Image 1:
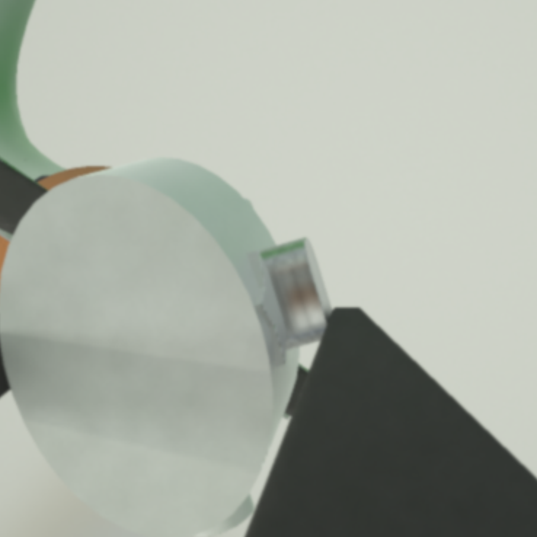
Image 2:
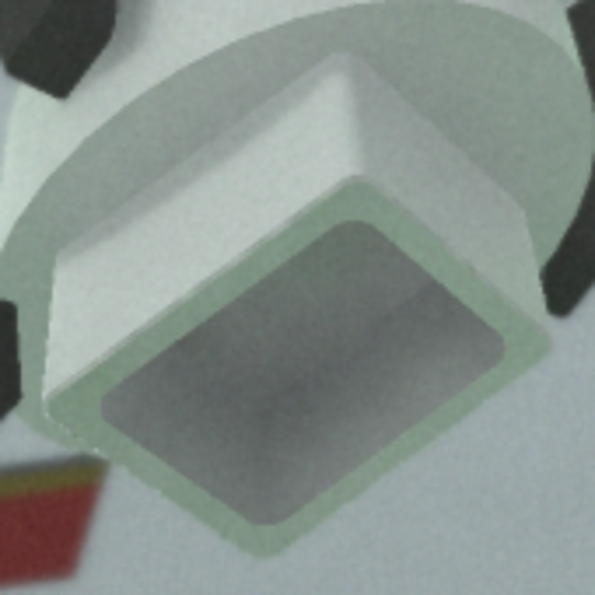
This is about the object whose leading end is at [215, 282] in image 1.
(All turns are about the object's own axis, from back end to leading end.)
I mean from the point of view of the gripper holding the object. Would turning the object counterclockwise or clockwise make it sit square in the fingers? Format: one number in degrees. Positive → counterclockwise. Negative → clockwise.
-17
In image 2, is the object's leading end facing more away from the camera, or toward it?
Toward
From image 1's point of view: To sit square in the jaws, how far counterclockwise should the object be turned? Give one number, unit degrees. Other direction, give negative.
-17
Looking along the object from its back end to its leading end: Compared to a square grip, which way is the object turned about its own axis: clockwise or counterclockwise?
Counterclockwise
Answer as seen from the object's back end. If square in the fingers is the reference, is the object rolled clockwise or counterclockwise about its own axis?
Counterclockwise
